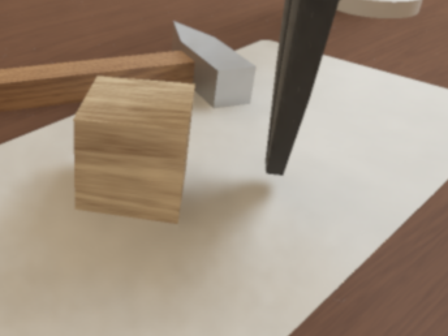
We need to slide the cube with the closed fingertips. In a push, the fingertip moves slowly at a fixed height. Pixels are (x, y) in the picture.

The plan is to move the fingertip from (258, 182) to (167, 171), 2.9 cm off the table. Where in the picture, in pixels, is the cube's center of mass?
(135, 146)

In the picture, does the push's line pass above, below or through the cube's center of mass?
Below it

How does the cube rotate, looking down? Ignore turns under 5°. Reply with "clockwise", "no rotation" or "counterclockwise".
clockwise
